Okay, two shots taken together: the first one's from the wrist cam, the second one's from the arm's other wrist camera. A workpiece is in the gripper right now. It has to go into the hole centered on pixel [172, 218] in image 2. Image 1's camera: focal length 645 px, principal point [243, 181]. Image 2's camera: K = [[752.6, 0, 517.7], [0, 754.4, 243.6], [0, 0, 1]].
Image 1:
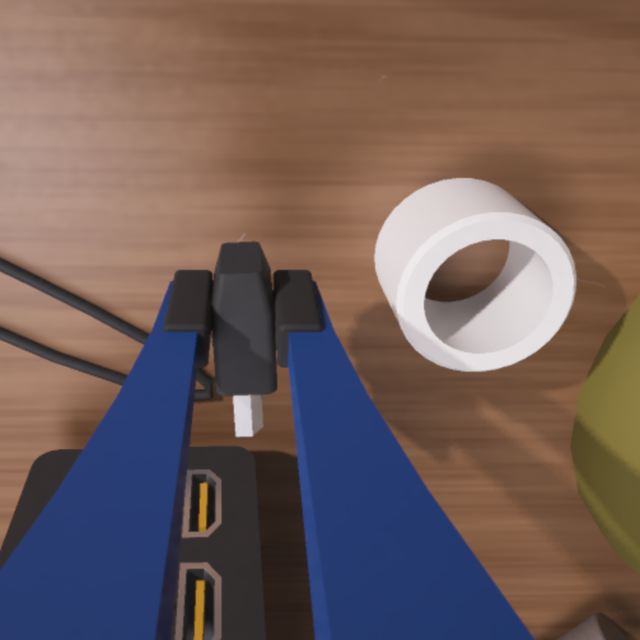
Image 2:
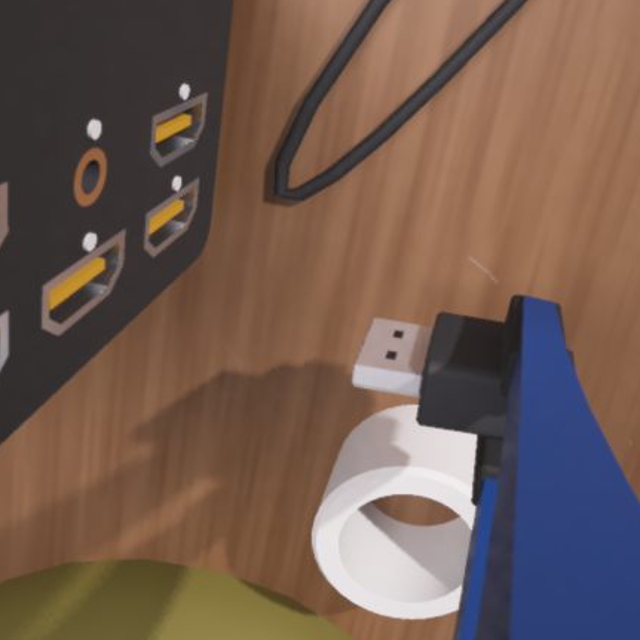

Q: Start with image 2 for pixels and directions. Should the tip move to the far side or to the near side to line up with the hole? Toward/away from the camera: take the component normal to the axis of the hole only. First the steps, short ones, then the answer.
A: Image 2: tip at [362, 353], hole at [172, 218]
Image 1: tip at [249, 408], hole at [203, 501]
Let g be the gap along the axis, d the offset away from image 2's camera, and s the offset downward in image 2
s ≈ 12.6 mm
In image 2 it looks 27.2 mm out along the axis: 0.94 g + 0.34 d - 0.02 s = 27.2
In image 1 it looks 8.5 mm across the axis (right is positive): 0.51 d + 0.86 s = 8.5
Solving: g = 30.9 mm, d = -4.6 mm
Answer: Far side
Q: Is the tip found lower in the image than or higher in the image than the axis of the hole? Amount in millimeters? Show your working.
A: Tip at [362, 353], hole at [172, 218]
Gap along the axis ≈ 30.8 mm
Pushed straight in, it lands at [135, 304]
Its miss has a component of 92.1 px toward the bottom of the picture
Scale that way ≈ 7.32 px/mm
Offset = 92.1 / 7.32 = 12.6 mm
Answer: 12.6 mm lower
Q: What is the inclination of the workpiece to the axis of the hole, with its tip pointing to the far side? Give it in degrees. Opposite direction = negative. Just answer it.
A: 1
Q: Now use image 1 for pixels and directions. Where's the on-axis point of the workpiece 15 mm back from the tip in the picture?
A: [245, 334]
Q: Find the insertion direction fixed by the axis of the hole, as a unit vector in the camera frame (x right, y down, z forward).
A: [0.00, 0.94, 0.34]
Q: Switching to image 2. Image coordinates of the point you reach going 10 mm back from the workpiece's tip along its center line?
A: [434, 365]
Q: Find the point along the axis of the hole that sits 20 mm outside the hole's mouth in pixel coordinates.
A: [312, 250]
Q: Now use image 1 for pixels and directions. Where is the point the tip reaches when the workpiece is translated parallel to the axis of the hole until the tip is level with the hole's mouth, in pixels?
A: [248, 542]
